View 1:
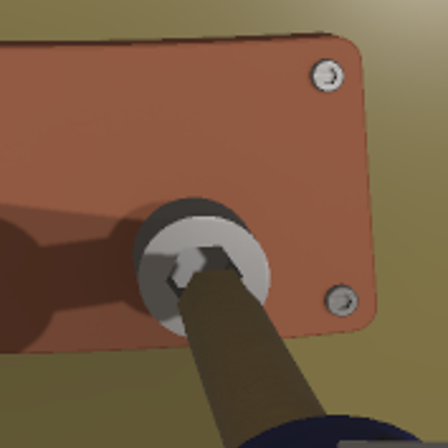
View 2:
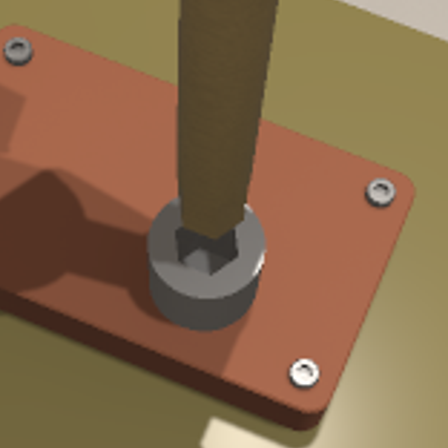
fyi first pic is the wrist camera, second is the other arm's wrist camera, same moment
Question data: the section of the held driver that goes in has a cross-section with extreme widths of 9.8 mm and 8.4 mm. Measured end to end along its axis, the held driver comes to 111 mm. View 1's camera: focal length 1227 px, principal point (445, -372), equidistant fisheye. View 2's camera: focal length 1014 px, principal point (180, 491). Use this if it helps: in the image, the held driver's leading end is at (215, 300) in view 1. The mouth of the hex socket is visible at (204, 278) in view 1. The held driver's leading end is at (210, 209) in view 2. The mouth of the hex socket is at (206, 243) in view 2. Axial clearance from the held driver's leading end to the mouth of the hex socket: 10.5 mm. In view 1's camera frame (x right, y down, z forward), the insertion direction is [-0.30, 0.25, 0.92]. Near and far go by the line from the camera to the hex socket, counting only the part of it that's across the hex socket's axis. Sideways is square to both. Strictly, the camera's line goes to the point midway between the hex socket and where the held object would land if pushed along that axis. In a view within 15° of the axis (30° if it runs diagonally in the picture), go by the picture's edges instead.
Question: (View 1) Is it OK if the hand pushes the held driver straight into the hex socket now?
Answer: Yes. It's lined up and straight, so guide it straight in.

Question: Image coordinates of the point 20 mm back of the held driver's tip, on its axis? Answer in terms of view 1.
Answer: (237, 349)

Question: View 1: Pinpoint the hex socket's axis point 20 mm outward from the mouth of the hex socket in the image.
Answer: (223, 321)

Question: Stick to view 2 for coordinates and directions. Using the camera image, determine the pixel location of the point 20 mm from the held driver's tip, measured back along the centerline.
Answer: (217, 126)

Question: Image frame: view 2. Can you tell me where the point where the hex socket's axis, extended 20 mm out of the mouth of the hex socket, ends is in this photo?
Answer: (213, 172)

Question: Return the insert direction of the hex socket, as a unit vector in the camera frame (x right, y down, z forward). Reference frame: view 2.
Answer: [-0.02, 0.22, 0.97]

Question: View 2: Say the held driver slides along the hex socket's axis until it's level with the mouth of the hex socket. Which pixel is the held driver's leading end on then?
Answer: (207, 244)

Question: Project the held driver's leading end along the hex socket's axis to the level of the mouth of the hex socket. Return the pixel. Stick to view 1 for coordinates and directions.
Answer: (205, 279)
